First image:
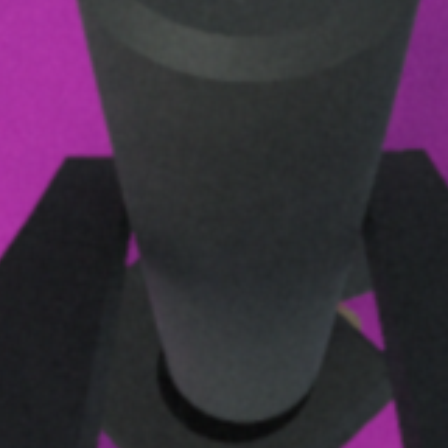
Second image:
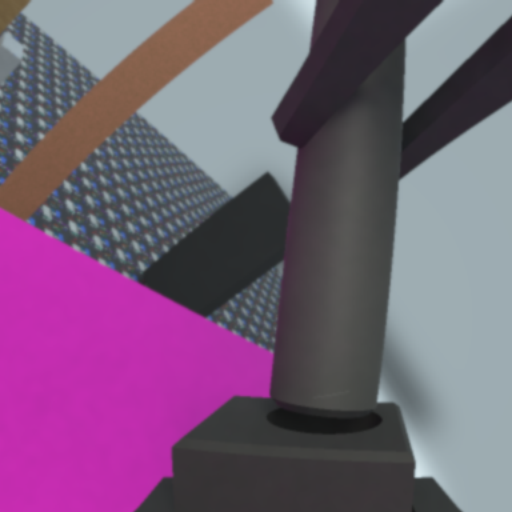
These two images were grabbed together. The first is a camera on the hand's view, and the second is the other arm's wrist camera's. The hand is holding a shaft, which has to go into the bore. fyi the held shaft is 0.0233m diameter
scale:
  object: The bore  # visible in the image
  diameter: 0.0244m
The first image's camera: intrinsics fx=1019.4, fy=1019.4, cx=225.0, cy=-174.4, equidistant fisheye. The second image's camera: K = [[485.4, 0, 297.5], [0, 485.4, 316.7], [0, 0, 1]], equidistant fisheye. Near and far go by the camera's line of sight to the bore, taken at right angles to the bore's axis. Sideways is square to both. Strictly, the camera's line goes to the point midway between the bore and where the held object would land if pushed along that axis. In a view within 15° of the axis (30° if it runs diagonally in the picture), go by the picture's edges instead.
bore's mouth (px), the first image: (235, 367)
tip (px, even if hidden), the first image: (244, 351)
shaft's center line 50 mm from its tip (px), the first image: (245, 238)
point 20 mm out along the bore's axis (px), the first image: (217, 334)
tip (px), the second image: (322, 408)
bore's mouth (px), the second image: (324, 417)
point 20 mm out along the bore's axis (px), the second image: (326, 322)
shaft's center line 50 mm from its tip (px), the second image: (346, 180)
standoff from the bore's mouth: 1.3 mm
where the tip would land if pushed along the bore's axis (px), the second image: (321, 414)
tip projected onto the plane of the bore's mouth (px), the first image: (245, 353)
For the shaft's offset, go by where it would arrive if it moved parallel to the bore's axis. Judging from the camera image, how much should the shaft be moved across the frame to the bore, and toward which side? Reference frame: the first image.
2.3 mm toward the left
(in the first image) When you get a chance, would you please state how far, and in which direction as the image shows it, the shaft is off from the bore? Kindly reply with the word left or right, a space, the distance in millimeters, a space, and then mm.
right 2.3 mm
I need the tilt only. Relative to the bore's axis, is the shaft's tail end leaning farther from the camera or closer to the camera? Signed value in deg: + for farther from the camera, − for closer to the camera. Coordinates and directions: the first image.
-3
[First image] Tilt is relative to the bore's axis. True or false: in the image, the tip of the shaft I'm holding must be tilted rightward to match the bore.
True
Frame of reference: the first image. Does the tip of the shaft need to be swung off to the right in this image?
Yes.
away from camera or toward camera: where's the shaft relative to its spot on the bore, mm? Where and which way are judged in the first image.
away from camera, 1.5 mm
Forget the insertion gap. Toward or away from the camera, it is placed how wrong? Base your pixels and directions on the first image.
Too far away from the camera
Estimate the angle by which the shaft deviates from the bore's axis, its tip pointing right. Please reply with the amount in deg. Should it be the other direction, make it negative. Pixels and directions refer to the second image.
-5
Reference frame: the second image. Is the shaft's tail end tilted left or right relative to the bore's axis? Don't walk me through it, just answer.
right
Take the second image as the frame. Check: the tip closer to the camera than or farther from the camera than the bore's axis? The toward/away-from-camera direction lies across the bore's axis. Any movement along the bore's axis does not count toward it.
farther
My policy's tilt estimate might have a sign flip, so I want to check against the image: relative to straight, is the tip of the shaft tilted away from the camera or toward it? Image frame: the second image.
The tip is tilted toward the camera.
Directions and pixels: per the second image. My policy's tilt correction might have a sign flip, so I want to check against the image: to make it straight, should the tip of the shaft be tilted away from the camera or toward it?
The tip should be tilted away from the camera.
